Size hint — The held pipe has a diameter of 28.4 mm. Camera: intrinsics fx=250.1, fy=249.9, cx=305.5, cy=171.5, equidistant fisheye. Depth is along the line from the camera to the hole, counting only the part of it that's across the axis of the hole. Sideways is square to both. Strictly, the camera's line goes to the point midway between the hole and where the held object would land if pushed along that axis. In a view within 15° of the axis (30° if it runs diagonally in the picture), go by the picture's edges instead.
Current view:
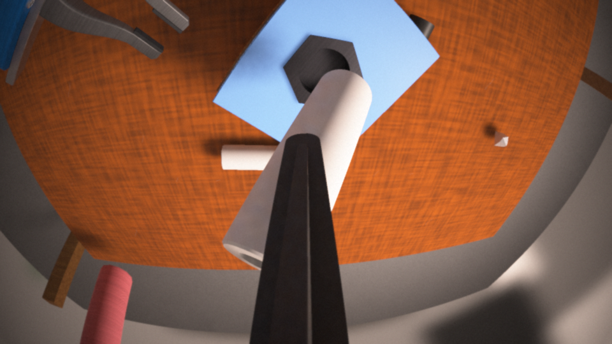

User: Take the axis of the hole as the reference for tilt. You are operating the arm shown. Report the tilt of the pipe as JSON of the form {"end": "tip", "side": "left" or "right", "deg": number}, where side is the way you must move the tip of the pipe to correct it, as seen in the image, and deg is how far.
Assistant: {"end": "tip", "side": "left", "deg": 32}
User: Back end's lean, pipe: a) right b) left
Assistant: b
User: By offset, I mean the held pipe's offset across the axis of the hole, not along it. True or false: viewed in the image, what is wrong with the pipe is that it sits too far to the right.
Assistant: True
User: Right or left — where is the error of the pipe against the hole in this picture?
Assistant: Right
